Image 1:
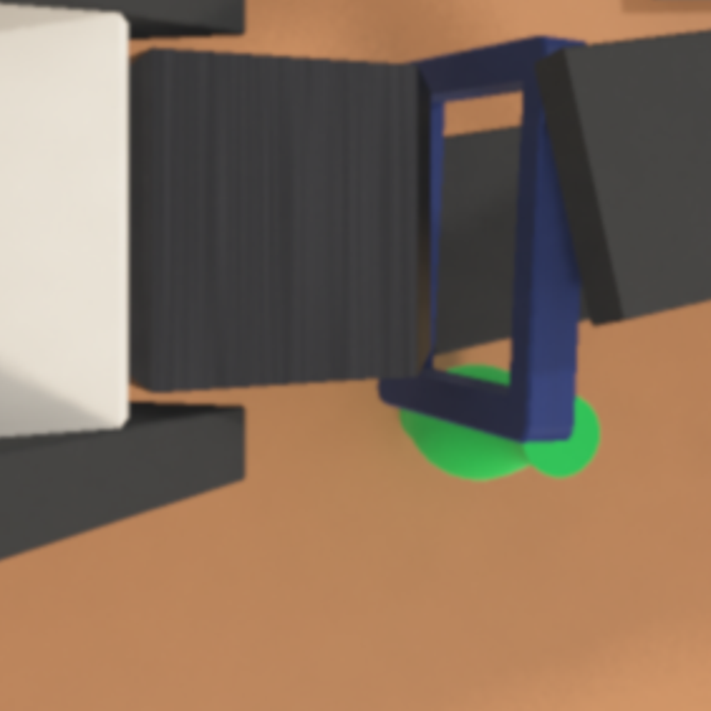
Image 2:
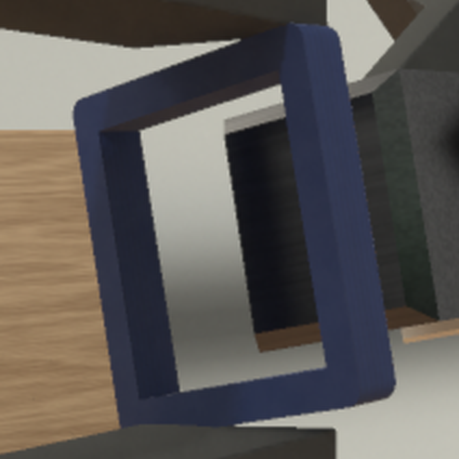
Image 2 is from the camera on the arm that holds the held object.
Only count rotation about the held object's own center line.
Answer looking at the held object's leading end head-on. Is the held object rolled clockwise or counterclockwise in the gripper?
clockwise
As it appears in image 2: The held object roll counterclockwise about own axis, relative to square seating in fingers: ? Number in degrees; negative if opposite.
8
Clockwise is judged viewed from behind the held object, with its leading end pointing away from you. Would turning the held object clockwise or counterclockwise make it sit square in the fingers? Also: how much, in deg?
clockwise, 8°
